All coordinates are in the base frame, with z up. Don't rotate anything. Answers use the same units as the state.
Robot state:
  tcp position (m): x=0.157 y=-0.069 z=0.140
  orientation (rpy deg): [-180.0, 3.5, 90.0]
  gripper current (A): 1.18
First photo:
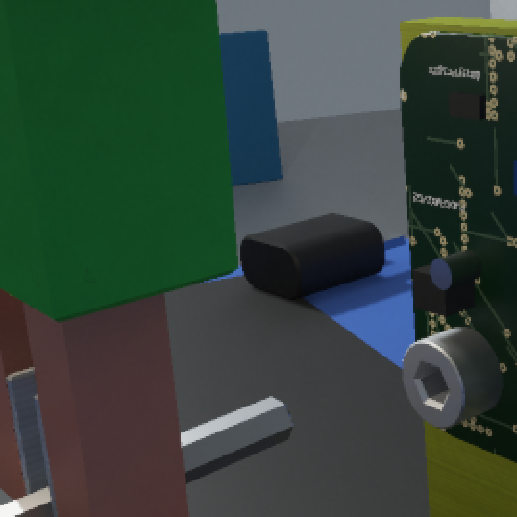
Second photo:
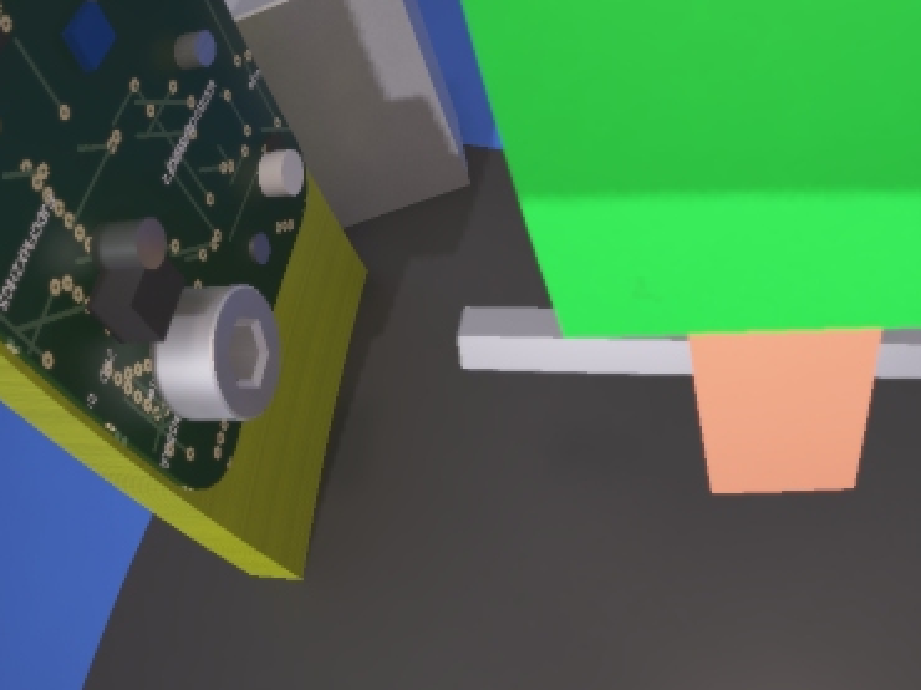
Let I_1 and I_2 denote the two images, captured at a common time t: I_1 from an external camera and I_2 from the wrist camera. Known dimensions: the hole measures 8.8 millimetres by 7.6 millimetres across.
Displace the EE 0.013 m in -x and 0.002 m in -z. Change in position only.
x=-0.013 y=0.000 z=-0.002
